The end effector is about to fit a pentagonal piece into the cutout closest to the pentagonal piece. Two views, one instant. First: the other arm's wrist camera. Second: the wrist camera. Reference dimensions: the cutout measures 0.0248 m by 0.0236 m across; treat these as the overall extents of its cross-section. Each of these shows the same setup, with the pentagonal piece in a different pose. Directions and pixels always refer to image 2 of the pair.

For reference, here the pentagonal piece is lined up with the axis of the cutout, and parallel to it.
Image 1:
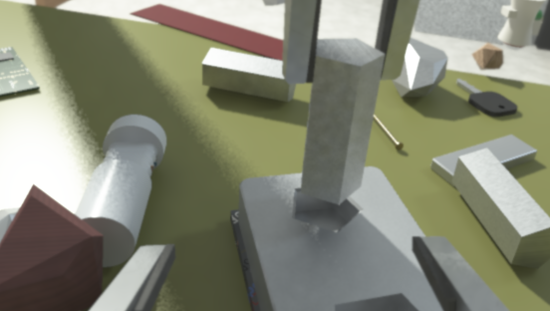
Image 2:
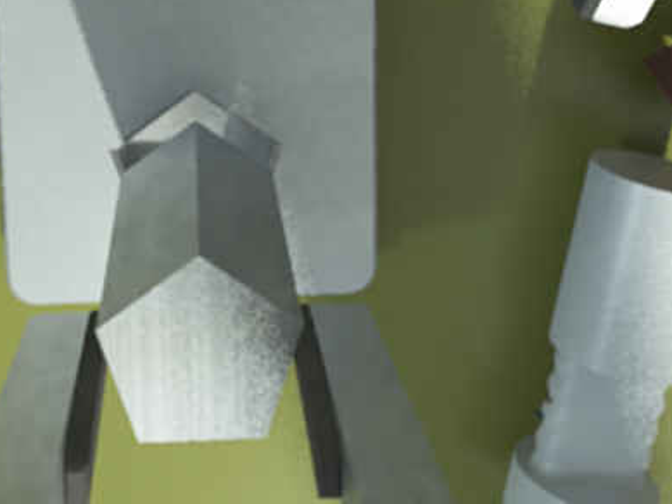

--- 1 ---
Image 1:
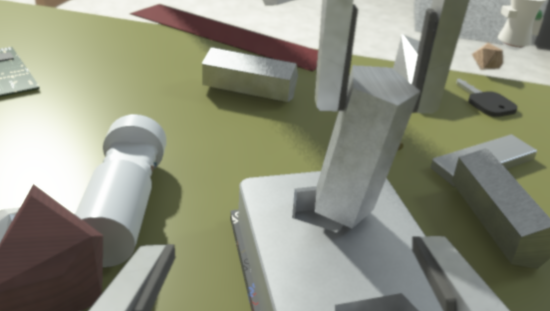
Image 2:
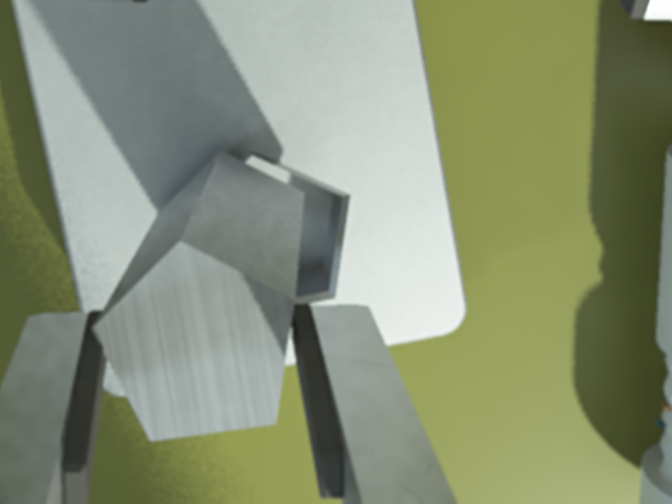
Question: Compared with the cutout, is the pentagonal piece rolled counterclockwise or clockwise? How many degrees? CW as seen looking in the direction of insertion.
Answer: clockwise, 1°
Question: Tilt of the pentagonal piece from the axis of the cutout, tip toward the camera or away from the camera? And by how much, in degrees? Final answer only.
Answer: away, 6°
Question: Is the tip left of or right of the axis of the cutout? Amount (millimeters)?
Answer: left, 4.8 mm
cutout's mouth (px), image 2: (268,238)
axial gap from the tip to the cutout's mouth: 3.9 mm

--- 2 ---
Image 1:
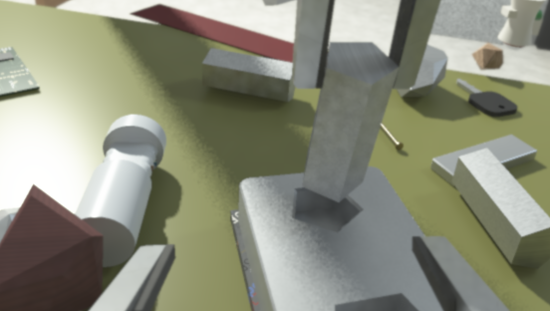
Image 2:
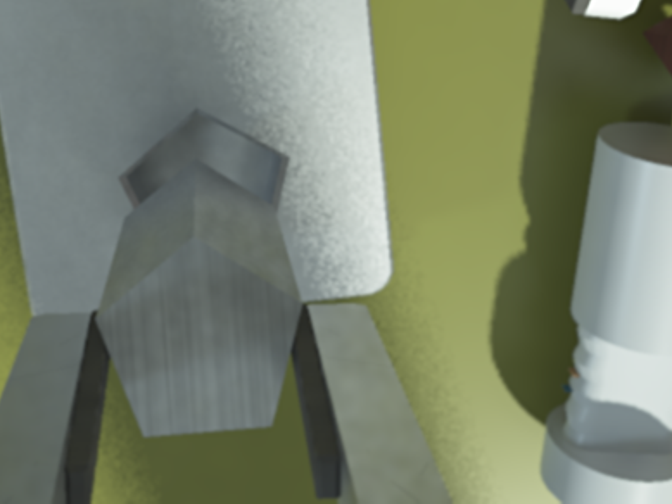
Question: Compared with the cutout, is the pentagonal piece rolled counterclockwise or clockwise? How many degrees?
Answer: clockwise, 3°
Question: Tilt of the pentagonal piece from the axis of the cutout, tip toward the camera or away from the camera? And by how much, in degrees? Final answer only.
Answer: away, 12°
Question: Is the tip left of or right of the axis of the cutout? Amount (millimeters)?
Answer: left, 1.2 mm
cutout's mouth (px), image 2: (207,193)
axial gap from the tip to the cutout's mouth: 11.6 mm

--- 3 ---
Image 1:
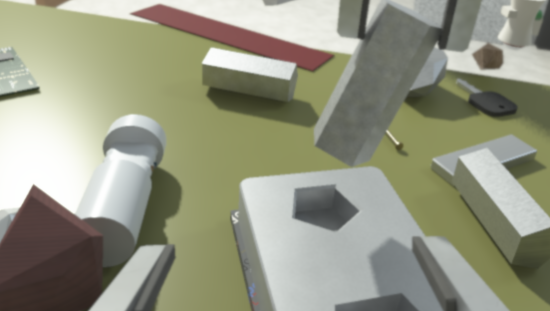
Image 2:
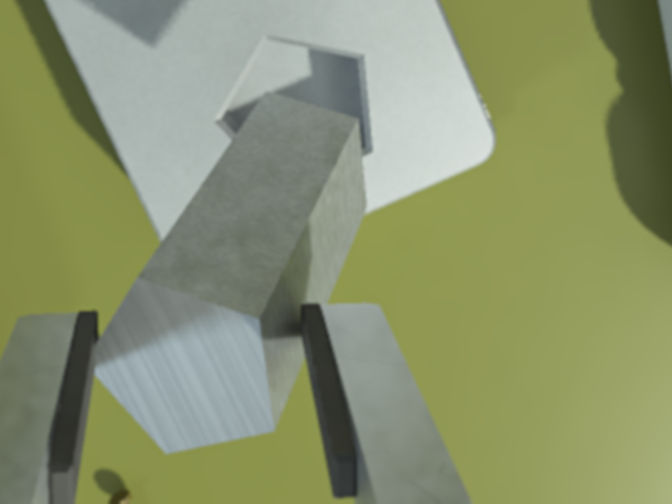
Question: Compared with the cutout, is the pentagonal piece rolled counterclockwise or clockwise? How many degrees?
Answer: 0°
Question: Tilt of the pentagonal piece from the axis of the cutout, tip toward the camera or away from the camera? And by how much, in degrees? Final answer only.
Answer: toward, 5°
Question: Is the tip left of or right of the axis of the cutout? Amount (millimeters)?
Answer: left, 2.2 mm
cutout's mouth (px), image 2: (299,111)
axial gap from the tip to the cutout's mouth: 24.9 mm

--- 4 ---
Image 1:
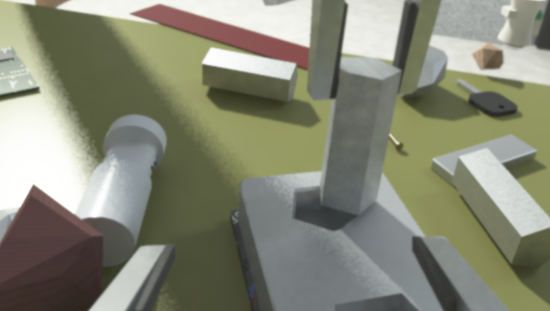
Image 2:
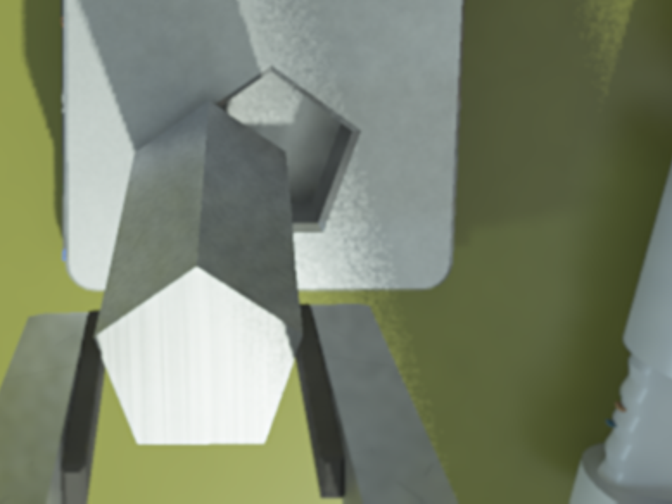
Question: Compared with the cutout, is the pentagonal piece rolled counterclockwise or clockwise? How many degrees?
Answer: counterclockwise, 2°
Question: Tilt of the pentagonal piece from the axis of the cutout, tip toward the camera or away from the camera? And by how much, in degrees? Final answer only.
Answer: toward, 4°
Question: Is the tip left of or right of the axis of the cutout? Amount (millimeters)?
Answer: left, 9.0 mm
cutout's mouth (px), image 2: (269,158)
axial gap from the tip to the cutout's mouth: 1.2 mm

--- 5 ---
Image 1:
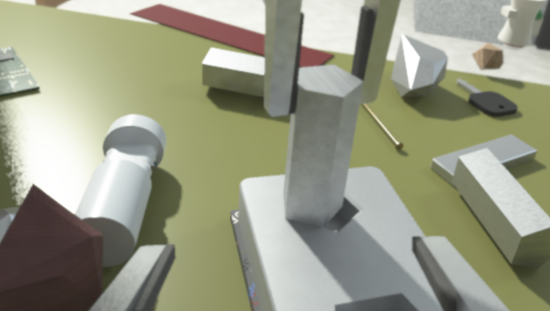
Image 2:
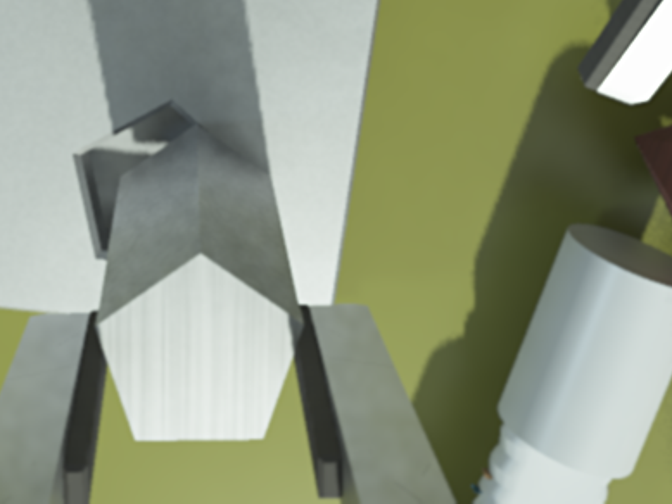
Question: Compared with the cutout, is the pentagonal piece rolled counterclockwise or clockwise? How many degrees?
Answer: counterclockwise, 7°
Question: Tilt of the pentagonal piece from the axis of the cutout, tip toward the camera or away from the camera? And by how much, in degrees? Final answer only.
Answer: away, 1°
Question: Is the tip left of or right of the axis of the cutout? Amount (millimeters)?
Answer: right, 5.3 mm
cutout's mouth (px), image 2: (160,191)
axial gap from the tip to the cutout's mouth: 0.3 mm
